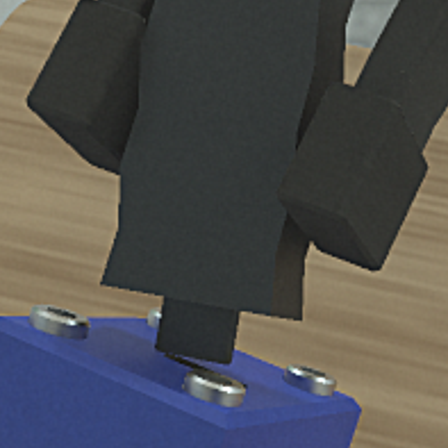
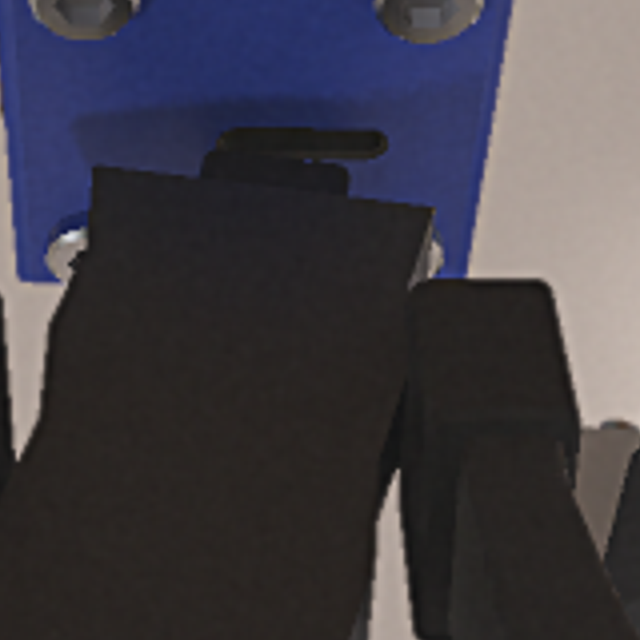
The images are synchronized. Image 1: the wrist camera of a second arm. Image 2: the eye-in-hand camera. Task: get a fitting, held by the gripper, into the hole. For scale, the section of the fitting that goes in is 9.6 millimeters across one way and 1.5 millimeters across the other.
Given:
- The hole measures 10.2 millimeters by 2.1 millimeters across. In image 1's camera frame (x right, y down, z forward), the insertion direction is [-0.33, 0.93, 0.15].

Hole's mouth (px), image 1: (205, 370)
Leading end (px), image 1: (192, 357)
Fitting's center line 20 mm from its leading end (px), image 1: (222, 182)
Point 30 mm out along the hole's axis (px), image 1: (286, 115)
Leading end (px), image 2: (277, 164)
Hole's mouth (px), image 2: (302, 144)
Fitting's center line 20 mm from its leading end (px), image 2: (225, 399)
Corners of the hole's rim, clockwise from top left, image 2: (224, 132), (382, 133), (380, 156), (223, 155)
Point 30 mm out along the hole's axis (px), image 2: (317, 533)
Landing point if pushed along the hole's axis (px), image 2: (277, 153)
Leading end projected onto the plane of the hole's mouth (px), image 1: (189, 366)
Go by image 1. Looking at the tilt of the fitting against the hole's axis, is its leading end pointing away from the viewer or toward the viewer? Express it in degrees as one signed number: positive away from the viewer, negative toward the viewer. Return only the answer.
-8
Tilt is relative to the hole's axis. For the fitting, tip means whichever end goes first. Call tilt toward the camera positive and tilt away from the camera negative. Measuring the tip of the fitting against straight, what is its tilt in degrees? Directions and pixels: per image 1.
+8°
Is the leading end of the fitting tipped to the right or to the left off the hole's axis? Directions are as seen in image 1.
Right
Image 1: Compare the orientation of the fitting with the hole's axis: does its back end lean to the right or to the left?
Left
